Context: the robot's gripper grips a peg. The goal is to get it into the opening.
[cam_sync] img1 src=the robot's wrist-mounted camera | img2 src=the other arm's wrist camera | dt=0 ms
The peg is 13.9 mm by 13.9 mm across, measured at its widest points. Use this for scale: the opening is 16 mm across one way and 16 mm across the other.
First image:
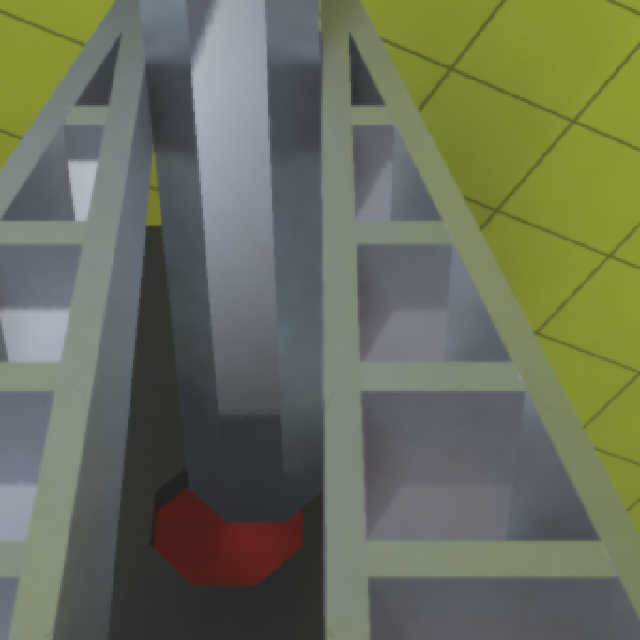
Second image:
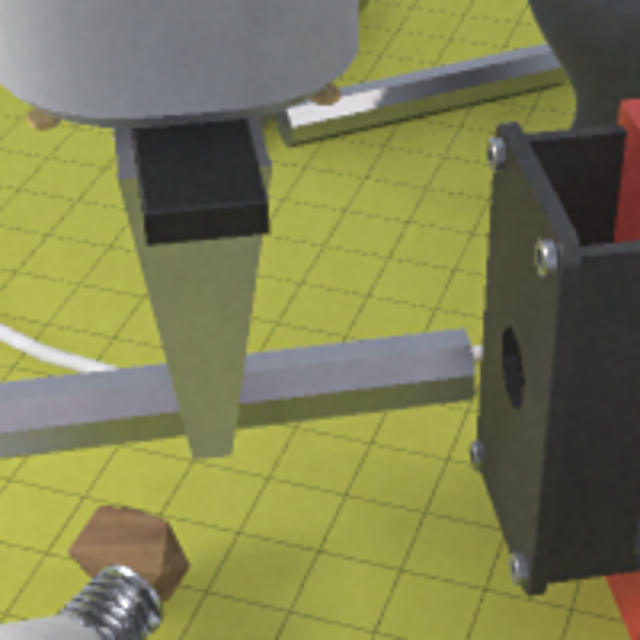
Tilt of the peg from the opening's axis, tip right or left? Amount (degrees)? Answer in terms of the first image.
0°

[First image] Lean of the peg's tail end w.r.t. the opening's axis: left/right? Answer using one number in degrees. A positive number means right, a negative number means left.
0

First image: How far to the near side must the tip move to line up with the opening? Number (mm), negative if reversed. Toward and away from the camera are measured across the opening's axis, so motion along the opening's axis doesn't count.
0.3

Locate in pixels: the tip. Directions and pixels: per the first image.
x=257, y=465

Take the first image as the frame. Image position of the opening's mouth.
x=228, y=518

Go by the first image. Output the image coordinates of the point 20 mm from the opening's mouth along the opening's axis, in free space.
x=220, y=398

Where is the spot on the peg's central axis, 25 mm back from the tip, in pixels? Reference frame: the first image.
x=248, y=302

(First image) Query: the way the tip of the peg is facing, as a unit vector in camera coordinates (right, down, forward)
[0.01, 0.77, 0.64]

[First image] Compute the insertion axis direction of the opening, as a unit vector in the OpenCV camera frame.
[0.01, 0.77, 0.64]

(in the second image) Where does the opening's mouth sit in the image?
x=512, y=368

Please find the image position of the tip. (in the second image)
x=466, y=364

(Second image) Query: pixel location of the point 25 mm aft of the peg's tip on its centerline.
x=342, y=380

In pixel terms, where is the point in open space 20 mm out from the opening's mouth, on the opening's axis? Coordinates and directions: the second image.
x=413, y=379

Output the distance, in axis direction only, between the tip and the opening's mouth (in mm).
8.4

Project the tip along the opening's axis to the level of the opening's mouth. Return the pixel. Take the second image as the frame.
x=508, y=360

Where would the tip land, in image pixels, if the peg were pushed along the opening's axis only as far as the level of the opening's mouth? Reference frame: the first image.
x=260, y=513
